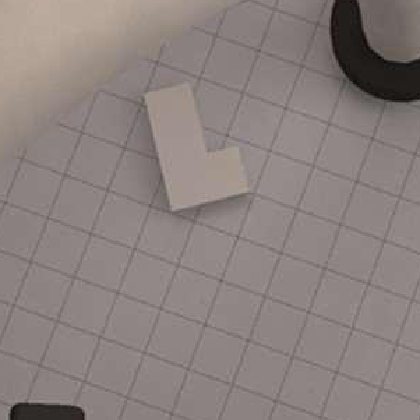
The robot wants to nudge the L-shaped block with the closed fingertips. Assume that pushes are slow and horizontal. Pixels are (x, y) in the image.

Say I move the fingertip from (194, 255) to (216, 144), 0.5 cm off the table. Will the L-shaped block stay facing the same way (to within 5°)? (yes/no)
no
